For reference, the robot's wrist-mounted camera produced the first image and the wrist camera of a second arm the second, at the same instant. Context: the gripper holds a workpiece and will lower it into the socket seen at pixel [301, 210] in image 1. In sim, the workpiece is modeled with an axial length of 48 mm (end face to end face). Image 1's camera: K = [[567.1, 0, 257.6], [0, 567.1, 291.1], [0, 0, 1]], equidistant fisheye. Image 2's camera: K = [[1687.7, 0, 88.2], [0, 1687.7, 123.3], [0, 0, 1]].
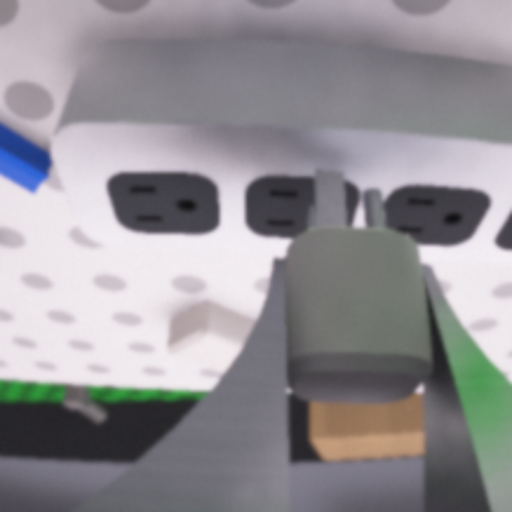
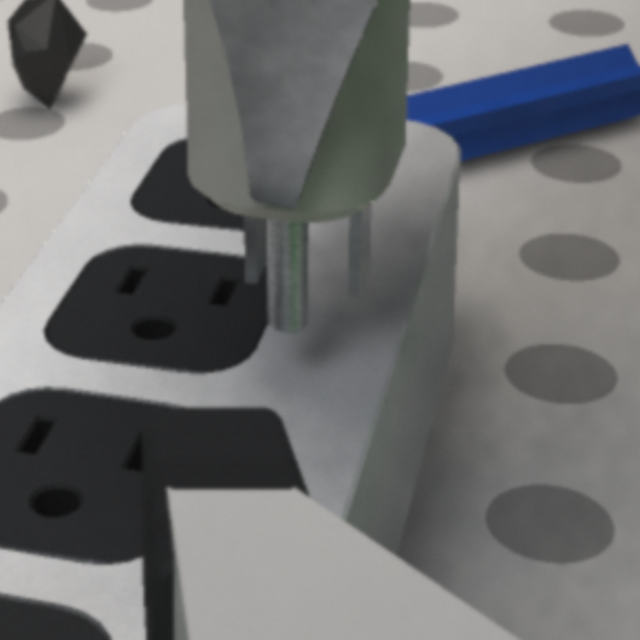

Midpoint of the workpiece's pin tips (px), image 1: (347, 190)
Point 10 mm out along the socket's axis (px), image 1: (301, 241)
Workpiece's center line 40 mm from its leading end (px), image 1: (355, 350)
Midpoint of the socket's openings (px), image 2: (166, 304)
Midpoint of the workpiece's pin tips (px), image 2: (298, 299)
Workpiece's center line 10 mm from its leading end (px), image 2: (298, 225)
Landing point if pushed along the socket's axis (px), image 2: (298, 360)
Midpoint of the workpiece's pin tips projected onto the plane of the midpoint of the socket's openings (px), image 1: (345, 163)

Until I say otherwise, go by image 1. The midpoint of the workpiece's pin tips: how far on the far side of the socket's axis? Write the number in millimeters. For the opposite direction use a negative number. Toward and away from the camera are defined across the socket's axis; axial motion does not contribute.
-18.0

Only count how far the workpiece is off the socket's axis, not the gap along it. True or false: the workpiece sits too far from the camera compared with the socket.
False

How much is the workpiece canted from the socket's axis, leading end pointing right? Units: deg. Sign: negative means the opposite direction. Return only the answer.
+1

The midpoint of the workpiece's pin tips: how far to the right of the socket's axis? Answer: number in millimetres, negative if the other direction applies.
+11.7

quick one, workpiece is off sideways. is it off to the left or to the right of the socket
to the right

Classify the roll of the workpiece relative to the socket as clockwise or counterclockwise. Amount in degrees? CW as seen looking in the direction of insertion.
0°

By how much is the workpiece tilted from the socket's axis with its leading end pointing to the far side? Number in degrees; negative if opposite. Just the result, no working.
0

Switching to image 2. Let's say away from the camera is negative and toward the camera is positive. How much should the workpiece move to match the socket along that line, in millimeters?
-13.8 mm

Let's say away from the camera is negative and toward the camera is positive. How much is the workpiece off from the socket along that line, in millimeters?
+13.8 mm

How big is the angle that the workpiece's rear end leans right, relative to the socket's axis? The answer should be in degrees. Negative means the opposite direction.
0
